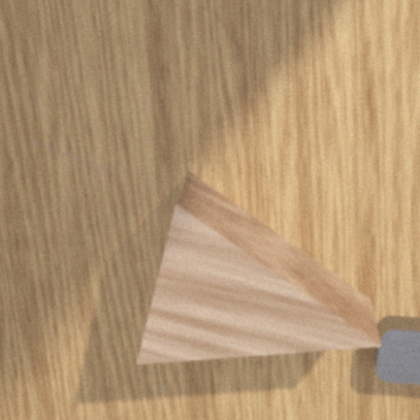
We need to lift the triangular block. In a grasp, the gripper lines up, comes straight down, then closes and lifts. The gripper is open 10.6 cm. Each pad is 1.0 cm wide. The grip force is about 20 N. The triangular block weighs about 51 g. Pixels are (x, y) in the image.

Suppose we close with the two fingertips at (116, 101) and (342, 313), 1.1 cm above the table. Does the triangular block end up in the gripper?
No.
